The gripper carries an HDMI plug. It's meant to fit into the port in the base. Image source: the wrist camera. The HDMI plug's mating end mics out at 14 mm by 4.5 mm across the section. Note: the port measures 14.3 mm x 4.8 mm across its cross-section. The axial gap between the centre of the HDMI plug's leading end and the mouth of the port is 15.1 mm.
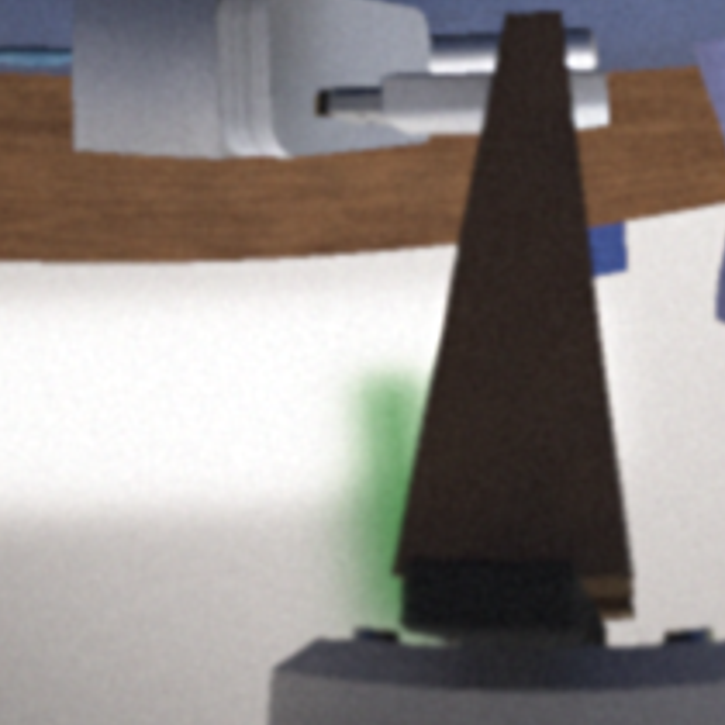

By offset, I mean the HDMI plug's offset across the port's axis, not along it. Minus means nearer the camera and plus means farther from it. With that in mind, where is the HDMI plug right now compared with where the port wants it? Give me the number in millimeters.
-24 mm

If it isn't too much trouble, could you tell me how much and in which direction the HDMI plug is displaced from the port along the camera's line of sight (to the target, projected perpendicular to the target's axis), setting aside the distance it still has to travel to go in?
24 mm toward the camera

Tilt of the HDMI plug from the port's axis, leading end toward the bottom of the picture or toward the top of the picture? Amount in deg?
1° up

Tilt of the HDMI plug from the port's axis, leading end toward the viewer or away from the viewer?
toward

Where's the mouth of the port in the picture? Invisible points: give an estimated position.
(334,102)

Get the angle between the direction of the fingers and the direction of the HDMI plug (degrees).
90

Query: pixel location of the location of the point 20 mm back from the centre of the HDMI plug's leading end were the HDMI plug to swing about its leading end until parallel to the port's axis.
(454,101)

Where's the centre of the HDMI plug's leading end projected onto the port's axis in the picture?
(404,100)

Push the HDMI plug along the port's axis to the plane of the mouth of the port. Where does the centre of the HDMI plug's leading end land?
(264,106)
